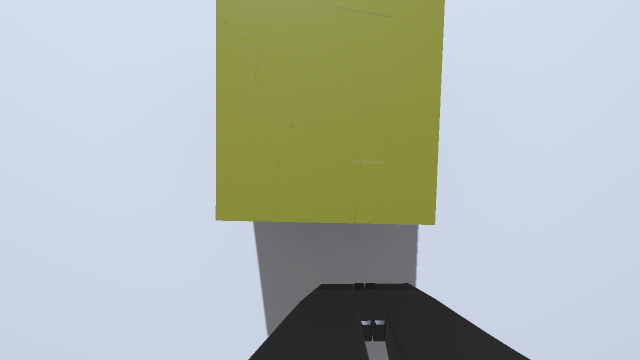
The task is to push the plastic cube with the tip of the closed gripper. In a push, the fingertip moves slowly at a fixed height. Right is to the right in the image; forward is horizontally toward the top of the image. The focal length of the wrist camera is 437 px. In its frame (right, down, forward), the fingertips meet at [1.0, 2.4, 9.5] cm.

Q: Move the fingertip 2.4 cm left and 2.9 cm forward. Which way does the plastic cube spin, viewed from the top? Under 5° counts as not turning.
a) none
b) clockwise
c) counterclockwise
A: b

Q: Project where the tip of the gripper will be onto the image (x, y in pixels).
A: [249, 159]

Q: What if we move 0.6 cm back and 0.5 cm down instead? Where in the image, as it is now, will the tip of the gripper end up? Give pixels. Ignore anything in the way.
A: [361, 307]

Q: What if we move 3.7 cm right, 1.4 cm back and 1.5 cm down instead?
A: [503, 323]
